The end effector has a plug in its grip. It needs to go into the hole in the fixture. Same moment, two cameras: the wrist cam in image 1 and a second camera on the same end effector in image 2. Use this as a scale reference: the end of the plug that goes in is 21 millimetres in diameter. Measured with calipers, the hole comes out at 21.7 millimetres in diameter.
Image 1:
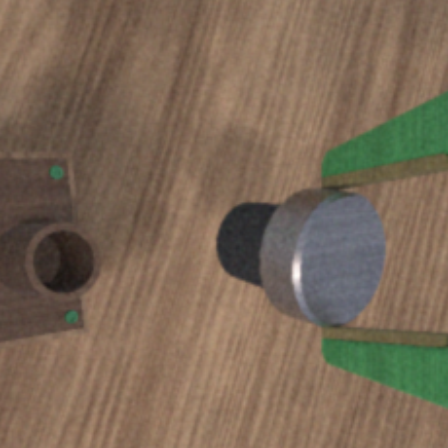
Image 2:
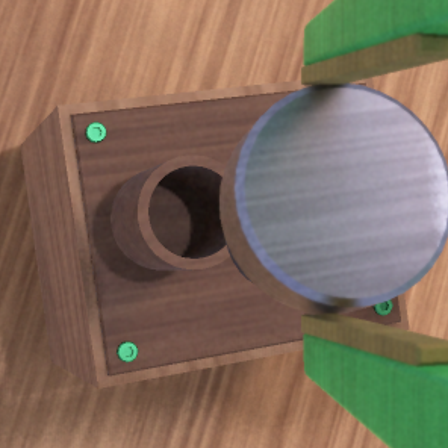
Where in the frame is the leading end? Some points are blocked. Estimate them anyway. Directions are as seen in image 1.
x=246, y=240
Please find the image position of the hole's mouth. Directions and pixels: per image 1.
x=64, y=261
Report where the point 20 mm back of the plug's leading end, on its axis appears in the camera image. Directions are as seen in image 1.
x=304, y=253
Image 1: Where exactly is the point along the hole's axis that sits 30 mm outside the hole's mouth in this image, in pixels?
x=103, y=264
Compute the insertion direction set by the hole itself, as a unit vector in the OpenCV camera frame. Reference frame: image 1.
[-0.64, -0.06, 0.77]
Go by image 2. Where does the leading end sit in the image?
x=285, y=232
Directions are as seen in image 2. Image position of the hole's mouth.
x=194, y=212
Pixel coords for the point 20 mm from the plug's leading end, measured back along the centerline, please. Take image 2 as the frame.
x=322, y=208
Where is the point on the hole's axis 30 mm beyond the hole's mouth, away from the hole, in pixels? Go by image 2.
x=230, y=204
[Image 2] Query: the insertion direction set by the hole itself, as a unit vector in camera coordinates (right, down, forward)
[-0.32, 0.06, 0.94]
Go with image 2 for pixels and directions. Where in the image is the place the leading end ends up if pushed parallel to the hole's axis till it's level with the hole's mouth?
x=157, y=246
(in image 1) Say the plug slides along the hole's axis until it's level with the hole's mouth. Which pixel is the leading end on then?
x=89, y=240
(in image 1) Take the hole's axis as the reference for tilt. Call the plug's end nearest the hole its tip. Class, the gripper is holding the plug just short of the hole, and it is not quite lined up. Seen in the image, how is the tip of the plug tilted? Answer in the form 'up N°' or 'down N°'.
up 8°
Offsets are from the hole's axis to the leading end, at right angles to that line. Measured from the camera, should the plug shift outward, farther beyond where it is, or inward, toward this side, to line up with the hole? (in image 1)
Inward
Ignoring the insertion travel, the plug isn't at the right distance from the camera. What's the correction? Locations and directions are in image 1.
Bring it closer to the camera.
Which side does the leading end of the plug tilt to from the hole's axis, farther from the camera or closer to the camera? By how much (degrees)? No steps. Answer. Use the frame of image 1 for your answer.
4° closer
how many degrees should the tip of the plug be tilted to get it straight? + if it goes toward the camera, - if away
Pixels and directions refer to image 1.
-4°
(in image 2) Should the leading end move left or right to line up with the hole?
right
